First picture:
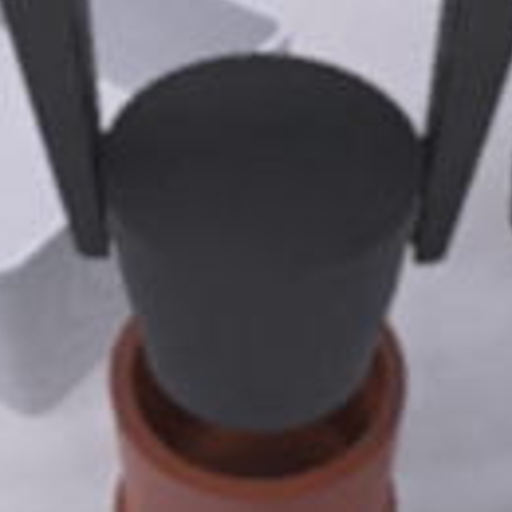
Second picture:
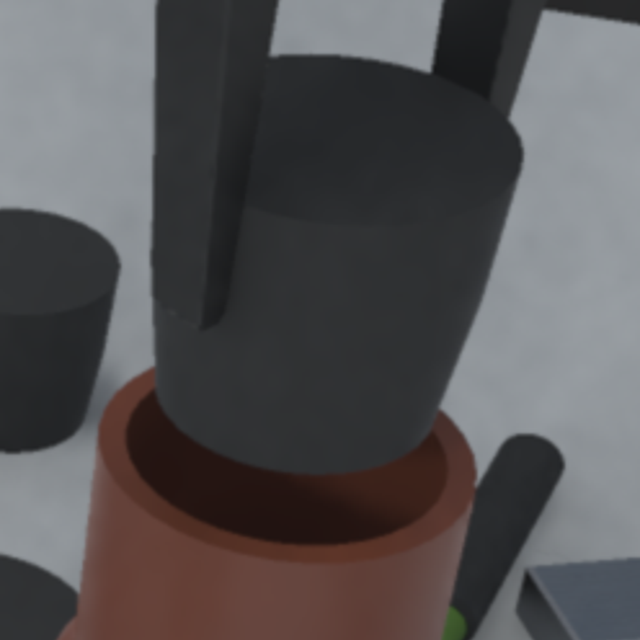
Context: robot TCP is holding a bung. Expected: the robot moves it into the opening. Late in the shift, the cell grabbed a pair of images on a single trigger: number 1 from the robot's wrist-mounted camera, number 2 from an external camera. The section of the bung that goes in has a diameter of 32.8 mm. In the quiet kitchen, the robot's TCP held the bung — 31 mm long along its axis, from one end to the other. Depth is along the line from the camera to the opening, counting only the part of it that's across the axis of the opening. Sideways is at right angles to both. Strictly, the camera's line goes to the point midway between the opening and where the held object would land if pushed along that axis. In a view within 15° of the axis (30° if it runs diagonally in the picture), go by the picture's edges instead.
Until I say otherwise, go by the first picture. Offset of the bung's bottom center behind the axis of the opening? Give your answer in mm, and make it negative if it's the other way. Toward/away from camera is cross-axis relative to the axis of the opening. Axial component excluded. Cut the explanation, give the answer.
0.1
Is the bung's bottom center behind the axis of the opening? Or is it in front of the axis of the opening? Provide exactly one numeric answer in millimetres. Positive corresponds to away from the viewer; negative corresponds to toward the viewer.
0.1
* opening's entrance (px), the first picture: (258, 370)
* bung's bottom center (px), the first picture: (259, 336)
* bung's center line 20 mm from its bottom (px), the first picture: (261, 227)
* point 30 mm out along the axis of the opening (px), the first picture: (260, 211)
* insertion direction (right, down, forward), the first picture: [-0.01, 0.63, 0.78]
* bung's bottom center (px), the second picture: (293, 393)
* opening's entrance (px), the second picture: (284, 449)
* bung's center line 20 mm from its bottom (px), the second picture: (320, 233)
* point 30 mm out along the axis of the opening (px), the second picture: (324, 211)
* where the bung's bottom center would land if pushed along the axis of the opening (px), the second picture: (283, 448)
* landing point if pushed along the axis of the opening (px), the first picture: (259, 370)
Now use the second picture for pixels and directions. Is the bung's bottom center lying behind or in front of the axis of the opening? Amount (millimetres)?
0.2 mm behind
